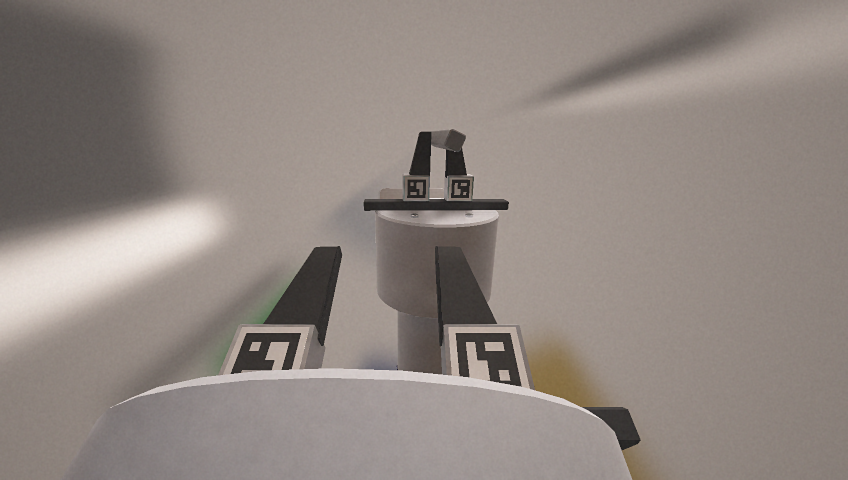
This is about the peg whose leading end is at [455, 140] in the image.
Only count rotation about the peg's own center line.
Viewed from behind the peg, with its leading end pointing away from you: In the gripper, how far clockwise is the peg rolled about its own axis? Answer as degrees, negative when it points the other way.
-23
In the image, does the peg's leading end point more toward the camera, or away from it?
Toward
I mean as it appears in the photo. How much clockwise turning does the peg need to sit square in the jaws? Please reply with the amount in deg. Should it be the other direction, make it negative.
-23
